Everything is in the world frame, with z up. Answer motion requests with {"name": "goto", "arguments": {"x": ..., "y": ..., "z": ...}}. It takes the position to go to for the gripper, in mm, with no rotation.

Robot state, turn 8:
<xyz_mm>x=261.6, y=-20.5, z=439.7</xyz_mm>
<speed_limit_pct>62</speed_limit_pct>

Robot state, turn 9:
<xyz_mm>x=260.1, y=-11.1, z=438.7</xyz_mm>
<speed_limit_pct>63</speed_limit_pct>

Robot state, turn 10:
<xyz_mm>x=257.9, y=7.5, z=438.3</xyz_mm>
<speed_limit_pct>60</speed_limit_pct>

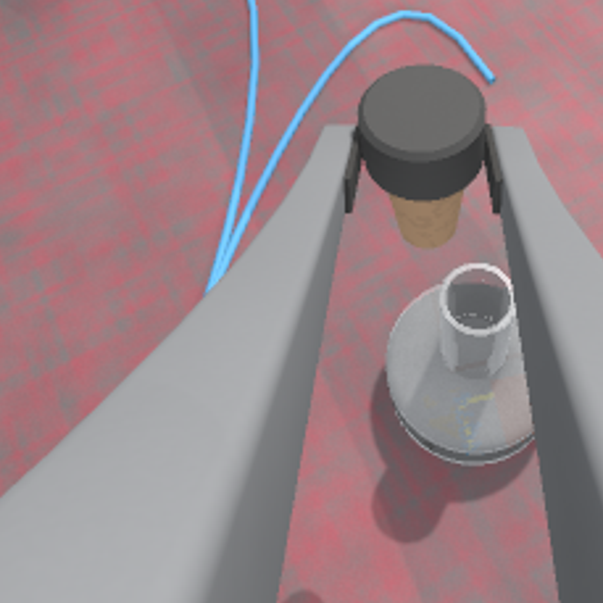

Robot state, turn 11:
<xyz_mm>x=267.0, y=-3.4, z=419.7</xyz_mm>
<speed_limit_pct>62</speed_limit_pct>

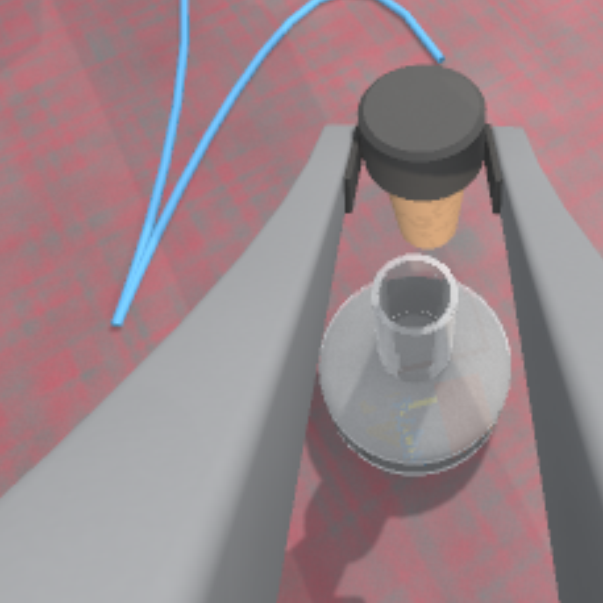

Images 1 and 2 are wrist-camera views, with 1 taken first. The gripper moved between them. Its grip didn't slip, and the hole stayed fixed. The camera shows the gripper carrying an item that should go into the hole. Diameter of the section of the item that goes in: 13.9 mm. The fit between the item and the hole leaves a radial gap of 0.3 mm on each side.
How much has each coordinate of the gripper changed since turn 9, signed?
x=6.9, y=7.7, z=-19.0
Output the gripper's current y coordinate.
-3.4
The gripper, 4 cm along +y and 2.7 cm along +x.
{"name": "goto", "arguments": {"x": 294.0, "y": 36.6, "z": 419.7}}
